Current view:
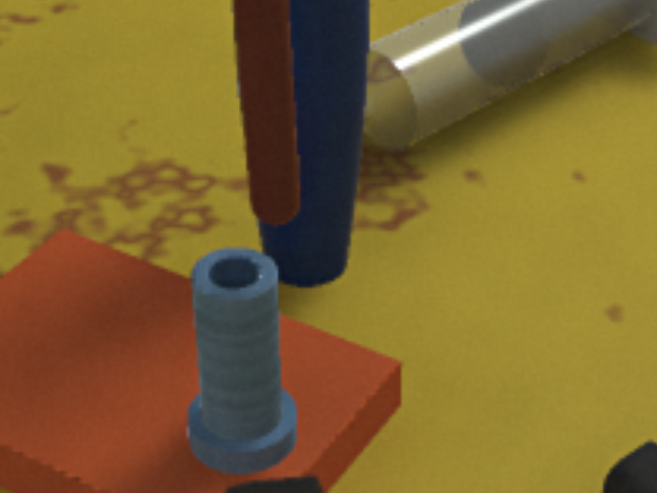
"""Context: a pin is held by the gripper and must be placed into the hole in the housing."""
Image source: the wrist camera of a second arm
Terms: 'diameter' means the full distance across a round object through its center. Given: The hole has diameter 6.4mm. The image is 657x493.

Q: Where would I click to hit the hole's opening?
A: (234, 271)

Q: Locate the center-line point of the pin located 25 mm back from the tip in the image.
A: (263, 46)

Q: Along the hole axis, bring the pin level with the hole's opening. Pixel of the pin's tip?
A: (278, 272)

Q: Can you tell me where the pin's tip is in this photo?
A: (276, 219)

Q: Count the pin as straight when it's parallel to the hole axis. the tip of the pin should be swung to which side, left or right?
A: left

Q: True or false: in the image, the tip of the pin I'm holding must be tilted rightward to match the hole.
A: False

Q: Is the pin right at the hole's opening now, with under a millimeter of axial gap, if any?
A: No

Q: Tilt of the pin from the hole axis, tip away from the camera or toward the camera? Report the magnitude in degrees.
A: Away, 2.4°

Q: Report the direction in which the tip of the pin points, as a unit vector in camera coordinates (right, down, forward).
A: [-0.05, 0.73, 0.68]

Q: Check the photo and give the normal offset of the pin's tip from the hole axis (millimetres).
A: 5 mm
